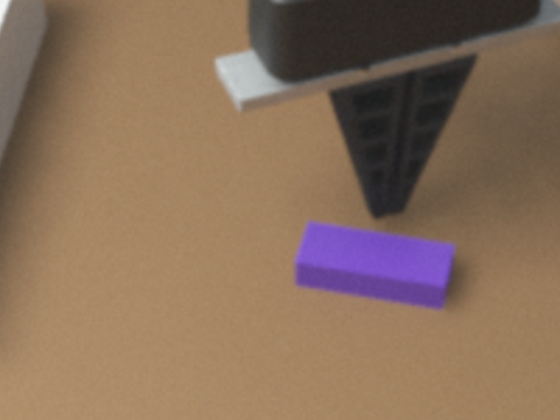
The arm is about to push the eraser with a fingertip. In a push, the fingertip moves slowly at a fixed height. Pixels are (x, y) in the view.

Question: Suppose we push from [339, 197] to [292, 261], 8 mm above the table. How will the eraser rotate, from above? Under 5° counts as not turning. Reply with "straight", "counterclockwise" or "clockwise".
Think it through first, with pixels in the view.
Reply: In the view, it goes mostly down.
The center of mass is at [374, 265].
The push's line passes left of the center of mass.
Pushing down, left of the center of mass, turns it counterclockwise.
Answer: counterclockwise
